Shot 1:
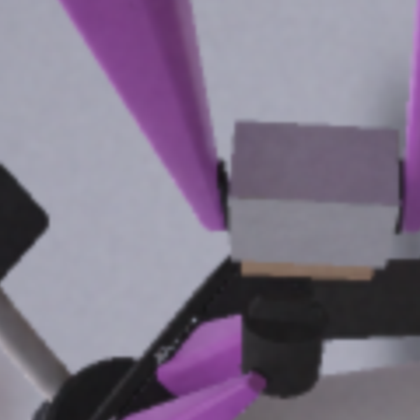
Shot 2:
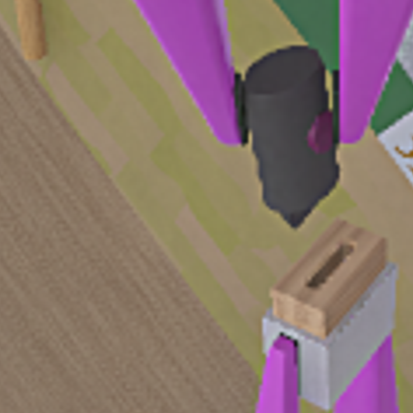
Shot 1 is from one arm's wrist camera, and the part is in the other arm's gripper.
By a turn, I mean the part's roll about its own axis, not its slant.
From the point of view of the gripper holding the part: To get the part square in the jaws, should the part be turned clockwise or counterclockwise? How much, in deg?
28° counterclockwise

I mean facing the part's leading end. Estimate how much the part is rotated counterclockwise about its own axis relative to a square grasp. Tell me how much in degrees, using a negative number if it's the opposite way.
+28
